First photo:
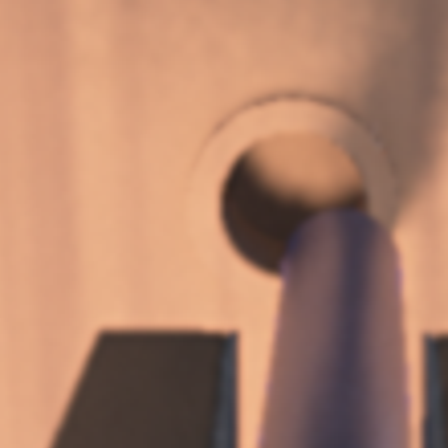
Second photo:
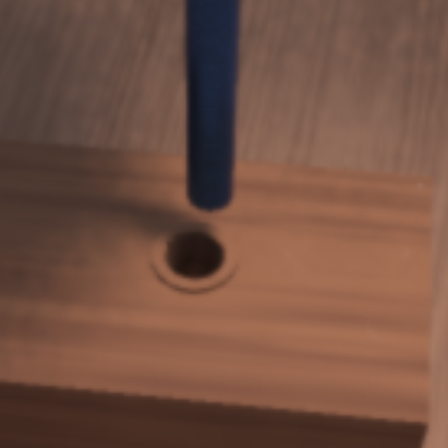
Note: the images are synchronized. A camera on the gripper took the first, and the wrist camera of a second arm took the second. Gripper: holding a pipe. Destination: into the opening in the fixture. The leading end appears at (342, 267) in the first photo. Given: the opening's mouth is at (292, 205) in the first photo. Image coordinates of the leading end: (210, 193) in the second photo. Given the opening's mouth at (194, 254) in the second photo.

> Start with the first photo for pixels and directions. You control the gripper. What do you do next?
Shift the pipe 4.2 mm left and 2.5 mm toward the top of the picture. Then push it straight in.

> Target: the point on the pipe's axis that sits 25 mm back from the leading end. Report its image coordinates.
(340, 331)

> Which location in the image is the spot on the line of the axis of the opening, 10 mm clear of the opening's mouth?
(291, 226)

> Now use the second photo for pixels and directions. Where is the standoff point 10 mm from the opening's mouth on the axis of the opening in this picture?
(194, 223)

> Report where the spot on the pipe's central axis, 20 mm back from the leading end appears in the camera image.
(211, 122)

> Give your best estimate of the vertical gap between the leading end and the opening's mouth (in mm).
14.6

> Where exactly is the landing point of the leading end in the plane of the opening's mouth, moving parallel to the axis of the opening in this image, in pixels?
(209, 240)

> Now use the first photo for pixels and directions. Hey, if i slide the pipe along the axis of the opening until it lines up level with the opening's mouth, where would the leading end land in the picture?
(342, 235)

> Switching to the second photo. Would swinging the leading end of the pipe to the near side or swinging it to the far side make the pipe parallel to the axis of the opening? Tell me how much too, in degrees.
1° to the near side

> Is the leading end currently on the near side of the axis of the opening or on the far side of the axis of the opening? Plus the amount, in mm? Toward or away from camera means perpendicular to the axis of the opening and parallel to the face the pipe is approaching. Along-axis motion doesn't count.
3.8 mm to the far side

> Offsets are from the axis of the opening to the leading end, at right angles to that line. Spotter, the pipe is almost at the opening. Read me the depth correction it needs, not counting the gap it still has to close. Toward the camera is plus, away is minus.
+3.8 mm
